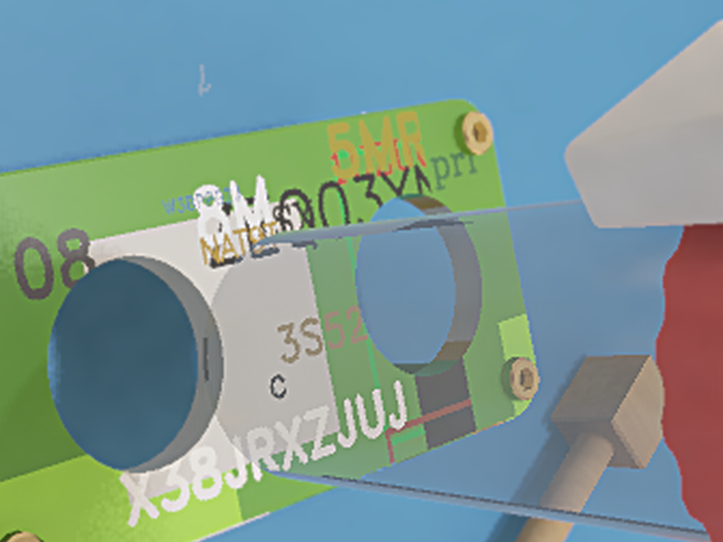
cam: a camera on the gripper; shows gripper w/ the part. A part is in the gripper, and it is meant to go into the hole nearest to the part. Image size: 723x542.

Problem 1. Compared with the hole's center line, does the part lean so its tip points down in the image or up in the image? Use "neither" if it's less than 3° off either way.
neither
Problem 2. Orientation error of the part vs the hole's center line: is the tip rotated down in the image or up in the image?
up
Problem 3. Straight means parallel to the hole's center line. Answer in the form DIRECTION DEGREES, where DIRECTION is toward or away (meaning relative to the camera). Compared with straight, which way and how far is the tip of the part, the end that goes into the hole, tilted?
away 2
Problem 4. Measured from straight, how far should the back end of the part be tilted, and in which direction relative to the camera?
2°, away from the camera
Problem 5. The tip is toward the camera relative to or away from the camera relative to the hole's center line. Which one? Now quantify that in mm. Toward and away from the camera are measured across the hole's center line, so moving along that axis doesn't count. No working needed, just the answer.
away, 1 mm
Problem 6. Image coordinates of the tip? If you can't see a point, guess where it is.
x=296, y=353
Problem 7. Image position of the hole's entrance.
x=139, y=363
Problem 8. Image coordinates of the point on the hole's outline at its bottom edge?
x=142, y=472
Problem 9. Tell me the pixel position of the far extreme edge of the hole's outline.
x=223, y=361
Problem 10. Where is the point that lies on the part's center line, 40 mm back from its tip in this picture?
x=672, y=361
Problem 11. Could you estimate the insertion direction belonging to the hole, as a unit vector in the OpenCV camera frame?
[-0.52, 0.08, 0.85]
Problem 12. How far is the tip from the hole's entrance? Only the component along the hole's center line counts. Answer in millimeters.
25 mm
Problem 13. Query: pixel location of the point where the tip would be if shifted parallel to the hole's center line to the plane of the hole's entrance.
x=148, y=357
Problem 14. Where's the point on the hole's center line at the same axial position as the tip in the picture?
x=287, y=360
